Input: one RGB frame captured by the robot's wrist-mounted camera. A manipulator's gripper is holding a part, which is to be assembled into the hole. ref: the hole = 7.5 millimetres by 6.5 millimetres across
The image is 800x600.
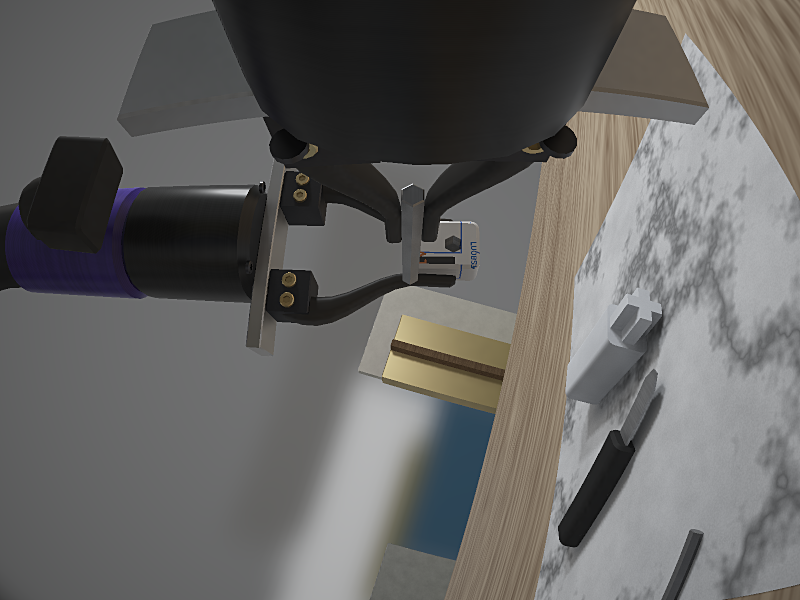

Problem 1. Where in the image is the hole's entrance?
(453, 243)
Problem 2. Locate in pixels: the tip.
(410, 276)
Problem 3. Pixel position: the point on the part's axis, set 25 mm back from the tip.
(410, 253)
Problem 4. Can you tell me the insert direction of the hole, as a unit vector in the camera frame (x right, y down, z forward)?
[0.07, 0.27, 0.96]
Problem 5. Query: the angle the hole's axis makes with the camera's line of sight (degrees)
23.0
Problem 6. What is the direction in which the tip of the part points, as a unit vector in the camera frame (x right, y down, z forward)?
[0.01, 0.25, 0.97]
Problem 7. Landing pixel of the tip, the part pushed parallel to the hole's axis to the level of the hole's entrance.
(410, 278)
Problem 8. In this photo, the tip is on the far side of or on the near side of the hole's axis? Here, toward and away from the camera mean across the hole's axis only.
Near side
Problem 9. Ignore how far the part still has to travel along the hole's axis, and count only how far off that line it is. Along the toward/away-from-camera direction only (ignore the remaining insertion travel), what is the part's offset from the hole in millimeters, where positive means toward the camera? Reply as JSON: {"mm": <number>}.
{"mm": 14.4}
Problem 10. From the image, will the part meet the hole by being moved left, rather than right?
No
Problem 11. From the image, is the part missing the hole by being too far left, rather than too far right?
Yes
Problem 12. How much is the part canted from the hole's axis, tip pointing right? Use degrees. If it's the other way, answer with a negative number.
-3.4
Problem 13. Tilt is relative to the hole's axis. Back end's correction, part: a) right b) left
b
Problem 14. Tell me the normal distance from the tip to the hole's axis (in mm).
22.3
